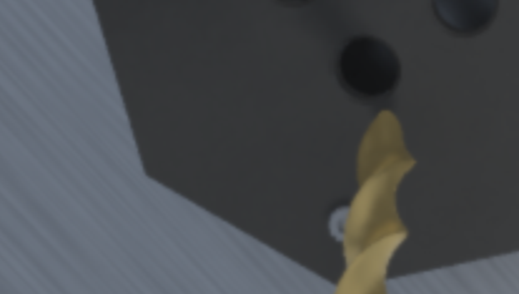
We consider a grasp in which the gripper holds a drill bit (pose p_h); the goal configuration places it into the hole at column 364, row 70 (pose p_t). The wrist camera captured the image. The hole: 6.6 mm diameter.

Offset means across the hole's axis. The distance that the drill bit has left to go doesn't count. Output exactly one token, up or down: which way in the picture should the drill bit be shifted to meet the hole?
up

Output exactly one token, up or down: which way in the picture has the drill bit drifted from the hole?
down

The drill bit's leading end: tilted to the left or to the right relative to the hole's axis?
left

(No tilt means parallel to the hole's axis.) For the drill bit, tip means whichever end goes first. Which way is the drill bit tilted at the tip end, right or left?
Left

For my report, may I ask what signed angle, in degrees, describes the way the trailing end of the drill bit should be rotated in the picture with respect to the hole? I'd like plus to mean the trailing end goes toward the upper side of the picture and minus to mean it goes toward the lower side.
+13°

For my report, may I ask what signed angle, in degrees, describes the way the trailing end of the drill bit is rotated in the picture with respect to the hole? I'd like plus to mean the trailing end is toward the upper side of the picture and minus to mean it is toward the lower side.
-13°
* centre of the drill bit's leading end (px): (389, 134)
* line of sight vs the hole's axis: 17 deg
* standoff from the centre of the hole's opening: 4.6 mm
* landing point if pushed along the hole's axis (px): (399, 124)
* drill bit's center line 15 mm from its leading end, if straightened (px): (354, 172)
